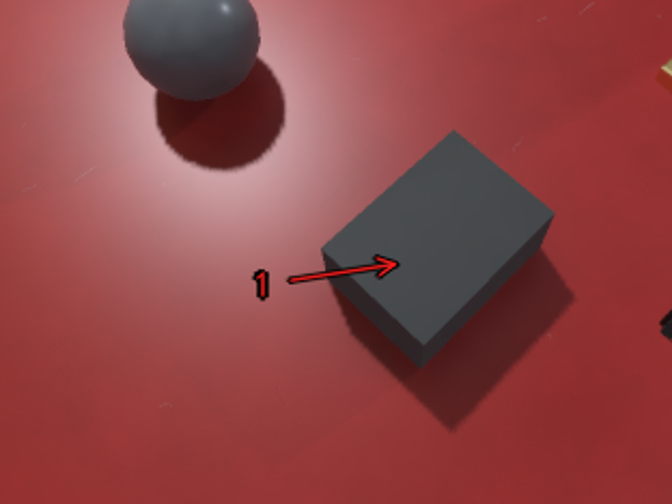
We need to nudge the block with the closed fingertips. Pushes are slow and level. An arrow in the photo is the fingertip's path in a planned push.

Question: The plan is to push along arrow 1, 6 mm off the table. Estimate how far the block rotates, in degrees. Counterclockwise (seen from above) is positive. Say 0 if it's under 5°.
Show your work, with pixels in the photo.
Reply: The push goes from [290, 280] to [394, 264].
In the photo, it goes mostly right.
The center of mass is at [437, 247]. Projected to the push's height, it's at [436, 258].
The push's line passes through the center of mass.
Pushing right, through the center of mass, slides it with almost no turn.
Answer: 0
